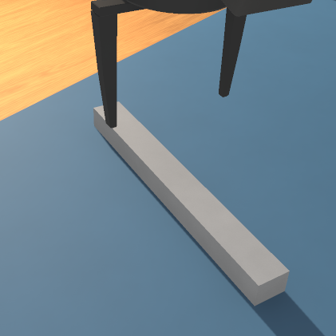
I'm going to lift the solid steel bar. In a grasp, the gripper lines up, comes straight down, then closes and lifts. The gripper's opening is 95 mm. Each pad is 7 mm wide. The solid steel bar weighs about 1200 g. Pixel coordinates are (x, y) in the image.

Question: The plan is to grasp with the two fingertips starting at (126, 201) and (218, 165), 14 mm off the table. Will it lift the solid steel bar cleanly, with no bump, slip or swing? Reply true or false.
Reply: true
